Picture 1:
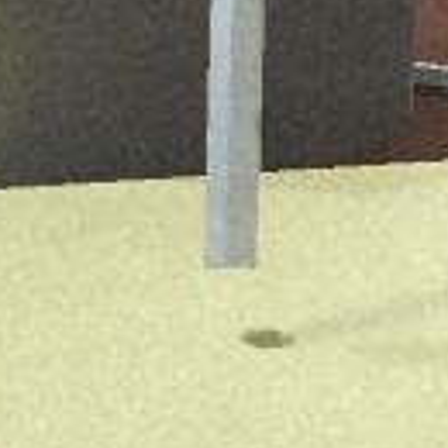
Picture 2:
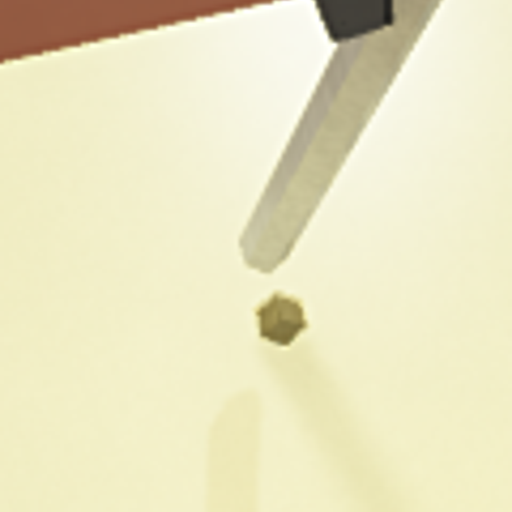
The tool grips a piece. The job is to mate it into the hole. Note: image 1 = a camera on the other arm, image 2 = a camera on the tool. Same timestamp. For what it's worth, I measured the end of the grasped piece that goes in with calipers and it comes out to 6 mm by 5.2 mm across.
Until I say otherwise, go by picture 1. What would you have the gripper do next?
Swing the piece's back end 20 degrees toward the viewer, pivoting on its tip. Twist it 5 degrees clockwise, as seen from its back end. Shift the piece 4.3 mm to the right and 1.4 mm away from the viewer. Then slide it straight in.
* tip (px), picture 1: (230, 268)
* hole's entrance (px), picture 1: (269, 337)
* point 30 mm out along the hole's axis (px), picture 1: (270, 74)
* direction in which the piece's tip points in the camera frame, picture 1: [-0.03, 1.00, 0.03]
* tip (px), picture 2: (261, 250)
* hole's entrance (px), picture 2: (280, 318)
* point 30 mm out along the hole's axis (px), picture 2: (247, 190)
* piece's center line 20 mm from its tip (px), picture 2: (306, 169)
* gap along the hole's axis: 8.5 mm
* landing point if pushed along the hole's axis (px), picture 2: (270, 284)
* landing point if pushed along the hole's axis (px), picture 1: (230, 341)
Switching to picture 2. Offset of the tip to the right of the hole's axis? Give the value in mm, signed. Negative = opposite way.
-0.1
